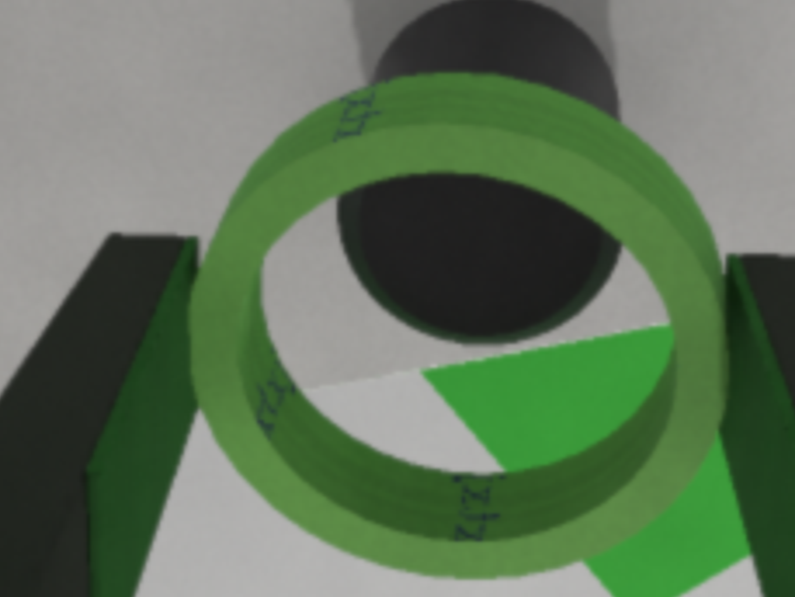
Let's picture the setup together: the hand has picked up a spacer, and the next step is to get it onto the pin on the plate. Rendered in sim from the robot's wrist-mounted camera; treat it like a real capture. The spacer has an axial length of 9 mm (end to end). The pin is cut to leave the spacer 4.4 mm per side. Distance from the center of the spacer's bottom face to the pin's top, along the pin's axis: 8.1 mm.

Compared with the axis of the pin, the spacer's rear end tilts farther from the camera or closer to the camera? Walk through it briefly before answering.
If it were straight, the spacer would be seen about 28° from end-on
It's seen about 33° from end-on
Its rear end leans 33 - 28 = 5° farther from the camera, so its leading end points closer to the camera
Final answer: Farther

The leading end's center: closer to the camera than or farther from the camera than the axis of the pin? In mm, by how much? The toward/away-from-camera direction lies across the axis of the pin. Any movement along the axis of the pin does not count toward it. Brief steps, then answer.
Leading end at (468, 304), pin at (480, 228)
Gap along the axis ≈ 8.1 mm
Pushed straight on, it lands at (474, 258)
Its miss has a component of 31.0 px farther from the camera
Scale that way ≈ 10.91 px/mm
Offset = 31.0 / 10.91 = 2.8 mm
Final answer: Farther, 2.8 mm

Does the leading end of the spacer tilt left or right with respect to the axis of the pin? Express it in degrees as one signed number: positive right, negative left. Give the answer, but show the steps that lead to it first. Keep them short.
Leading end at (468, 304)
10 mm back along its center line: (454, 377)
If it were straight, that would be at (461, 367)
The difference has a component of 5.8 px left
At about 13.57 px/mm, that's 5.8 / 13.57 = 0.4 mm
Its rear end leans asin(0.4 / 10) = 2° that way, so its leading end points right
Final answer: 2
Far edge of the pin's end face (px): (467, 335)
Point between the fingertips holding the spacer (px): (462, 326)
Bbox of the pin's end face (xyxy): [359, 115, 602, 336]
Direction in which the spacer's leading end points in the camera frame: [0.06, -0.44, 0.90]
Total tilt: 6 deg
